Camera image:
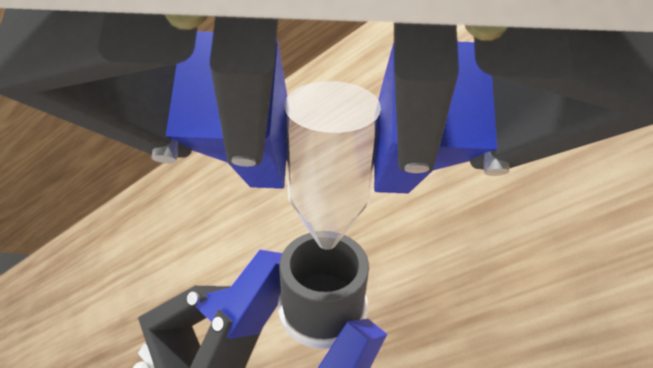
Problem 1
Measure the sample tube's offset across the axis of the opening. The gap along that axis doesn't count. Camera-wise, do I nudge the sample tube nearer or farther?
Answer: farther
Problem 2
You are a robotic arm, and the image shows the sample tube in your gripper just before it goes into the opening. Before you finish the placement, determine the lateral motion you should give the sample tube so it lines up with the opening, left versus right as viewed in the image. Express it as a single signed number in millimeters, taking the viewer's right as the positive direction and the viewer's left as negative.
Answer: -0.6 mm
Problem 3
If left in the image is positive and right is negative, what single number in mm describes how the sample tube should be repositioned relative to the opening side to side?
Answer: +0.6 mm
